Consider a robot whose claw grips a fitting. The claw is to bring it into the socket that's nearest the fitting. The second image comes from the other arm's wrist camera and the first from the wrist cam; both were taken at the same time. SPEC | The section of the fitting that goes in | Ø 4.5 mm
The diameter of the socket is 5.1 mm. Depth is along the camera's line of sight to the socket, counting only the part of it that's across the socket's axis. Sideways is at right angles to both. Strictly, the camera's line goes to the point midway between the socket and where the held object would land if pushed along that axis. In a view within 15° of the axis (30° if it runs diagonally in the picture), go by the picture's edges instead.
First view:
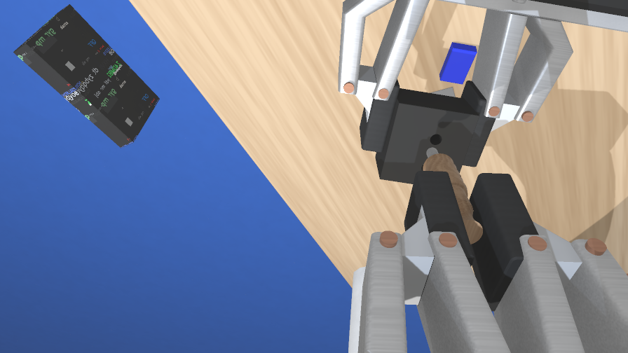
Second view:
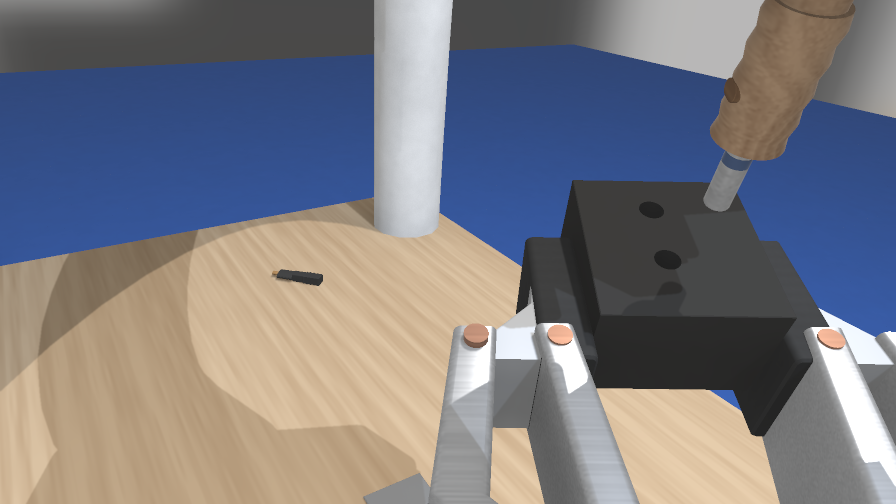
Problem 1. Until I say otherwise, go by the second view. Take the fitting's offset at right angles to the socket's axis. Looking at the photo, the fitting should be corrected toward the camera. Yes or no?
Yes
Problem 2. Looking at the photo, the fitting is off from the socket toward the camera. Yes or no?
No
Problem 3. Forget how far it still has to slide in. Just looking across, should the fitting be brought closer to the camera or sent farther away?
closer
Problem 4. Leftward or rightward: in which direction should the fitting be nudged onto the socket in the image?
Leftward
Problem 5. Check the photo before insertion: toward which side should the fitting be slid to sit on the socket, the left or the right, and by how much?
The left, 4 mm
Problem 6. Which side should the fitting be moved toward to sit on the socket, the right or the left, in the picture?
left
